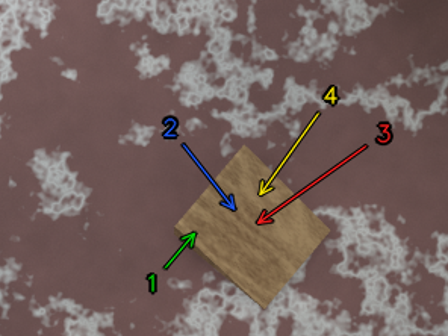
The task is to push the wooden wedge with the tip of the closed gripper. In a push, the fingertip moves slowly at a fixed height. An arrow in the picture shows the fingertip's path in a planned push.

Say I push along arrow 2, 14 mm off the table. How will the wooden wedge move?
It slides along with almost no turn.
